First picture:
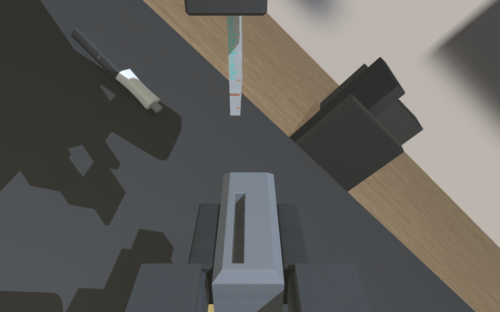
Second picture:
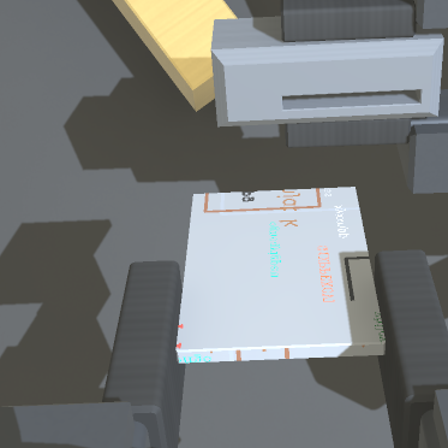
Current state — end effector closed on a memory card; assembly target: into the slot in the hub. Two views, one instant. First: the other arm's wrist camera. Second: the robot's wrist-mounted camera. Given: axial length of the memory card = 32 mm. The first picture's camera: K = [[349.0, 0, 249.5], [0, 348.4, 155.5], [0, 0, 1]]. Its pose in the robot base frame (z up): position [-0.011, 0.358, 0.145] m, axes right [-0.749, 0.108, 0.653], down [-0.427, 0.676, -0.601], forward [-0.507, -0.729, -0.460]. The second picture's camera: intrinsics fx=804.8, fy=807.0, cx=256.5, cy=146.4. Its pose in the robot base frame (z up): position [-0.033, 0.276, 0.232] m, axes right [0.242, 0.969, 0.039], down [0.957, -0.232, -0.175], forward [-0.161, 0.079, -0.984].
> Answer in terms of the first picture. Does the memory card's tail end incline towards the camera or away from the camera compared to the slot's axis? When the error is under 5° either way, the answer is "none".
none

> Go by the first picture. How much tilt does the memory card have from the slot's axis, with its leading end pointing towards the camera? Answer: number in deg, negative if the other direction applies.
0

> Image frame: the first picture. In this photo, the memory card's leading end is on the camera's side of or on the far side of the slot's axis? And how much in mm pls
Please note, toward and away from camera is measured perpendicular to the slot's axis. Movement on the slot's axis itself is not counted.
14.4 mm to the far side

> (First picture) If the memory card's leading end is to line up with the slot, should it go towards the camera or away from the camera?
towards

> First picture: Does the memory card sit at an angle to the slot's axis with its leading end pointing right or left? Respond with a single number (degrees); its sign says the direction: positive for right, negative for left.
0
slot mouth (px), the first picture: (238, 223)
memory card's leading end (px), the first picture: (237, 94)
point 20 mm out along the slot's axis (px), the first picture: (237, 155)
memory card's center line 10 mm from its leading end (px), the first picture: (236, 52)
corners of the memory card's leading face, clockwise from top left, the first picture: (234, 77), (242, 77), (240, 116), (230, 116)
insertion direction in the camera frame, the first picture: [0.00, 0.85, 0.53]
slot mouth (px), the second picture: (351, 100)
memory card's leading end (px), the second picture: (274, 195)
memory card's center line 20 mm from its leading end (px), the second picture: (278, 284)
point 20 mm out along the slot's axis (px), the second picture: (364, 159)
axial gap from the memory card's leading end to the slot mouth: 28.4 mm
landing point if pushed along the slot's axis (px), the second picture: (270, 105)
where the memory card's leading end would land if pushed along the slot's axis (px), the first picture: (239, 188)
